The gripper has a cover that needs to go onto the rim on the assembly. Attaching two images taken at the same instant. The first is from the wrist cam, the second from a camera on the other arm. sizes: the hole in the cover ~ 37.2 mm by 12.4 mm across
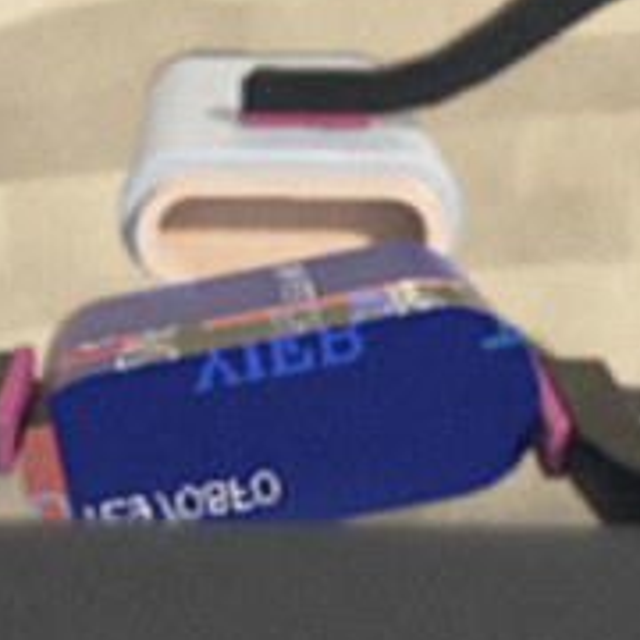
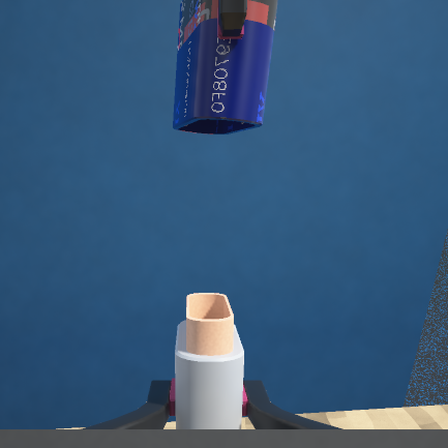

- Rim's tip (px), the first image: (291, 238)
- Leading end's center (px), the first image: (259, 349)
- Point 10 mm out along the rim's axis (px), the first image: (295, 261)
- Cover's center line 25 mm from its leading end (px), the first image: (280, 428)
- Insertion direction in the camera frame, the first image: [0.01, -0.31, 0.95]
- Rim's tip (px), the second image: (208, 305)
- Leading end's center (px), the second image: (212, 127)
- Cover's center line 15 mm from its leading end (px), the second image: (219, 54)
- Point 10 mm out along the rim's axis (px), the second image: (208, 266)
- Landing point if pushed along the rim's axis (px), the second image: (210, 301)
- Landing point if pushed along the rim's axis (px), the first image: (252, 231)

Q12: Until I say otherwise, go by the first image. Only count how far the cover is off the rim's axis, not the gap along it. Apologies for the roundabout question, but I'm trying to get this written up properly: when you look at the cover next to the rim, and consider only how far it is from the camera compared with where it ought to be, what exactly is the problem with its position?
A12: It's too close to the camera

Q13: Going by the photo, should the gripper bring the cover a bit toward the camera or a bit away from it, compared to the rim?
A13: A bit away from the camera, 1.3 mm.

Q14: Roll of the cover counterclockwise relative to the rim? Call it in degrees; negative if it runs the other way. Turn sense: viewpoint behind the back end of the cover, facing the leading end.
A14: 11

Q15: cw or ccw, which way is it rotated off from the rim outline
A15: ccw

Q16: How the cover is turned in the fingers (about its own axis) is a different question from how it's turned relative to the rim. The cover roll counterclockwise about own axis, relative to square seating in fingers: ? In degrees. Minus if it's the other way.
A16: 12

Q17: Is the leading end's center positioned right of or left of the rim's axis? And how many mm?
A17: Left, 4.5 mm

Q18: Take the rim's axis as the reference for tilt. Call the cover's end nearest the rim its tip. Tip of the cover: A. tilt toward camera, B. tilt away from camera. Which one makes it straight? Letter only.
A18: A

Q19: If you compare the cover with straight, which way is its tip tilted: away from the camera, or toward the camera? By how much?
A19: Away from the camera, 4 degrees

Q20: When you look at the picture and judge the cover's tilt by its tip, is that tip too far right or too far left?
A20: The tip is too far left.
